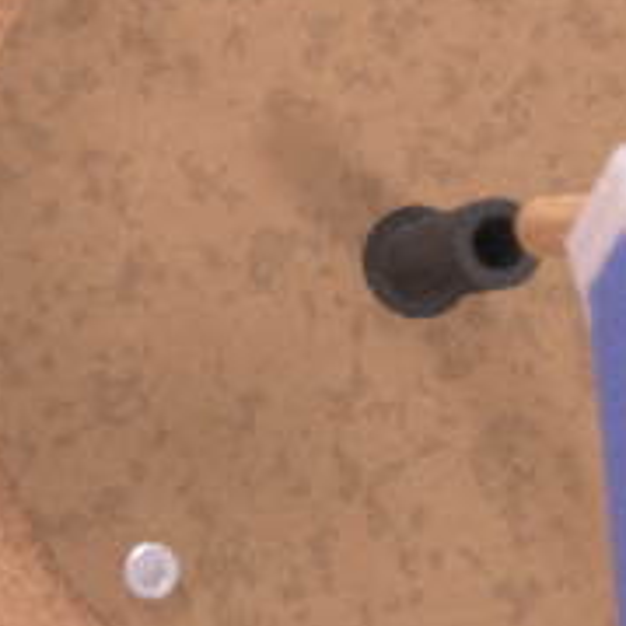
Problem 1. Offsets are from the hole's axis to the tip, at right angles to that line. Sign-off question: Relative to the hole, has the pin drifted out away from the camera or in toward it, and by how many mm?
In toward the camera, 2.9 mm
